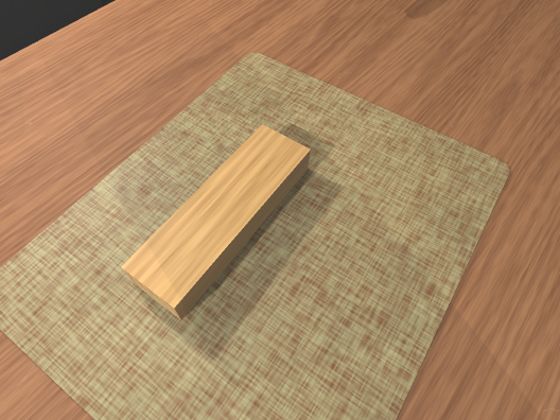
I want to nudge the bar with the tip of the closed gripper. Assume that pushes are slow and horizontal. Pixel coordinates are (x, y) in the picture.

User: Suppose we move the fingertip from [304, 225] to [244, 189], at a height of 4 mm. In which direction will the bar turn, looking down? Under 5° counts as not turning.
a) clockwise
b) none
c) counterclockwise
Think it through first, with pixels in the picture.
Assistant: In the picture, it goes mostly left.
The center of mass is at [226, 211]. Projected to the push's height, it's at [227, 217].
The push's line passes above the center of mass.
Pushing left, above the center of mass, turns it counterclockwise.
Answer: c
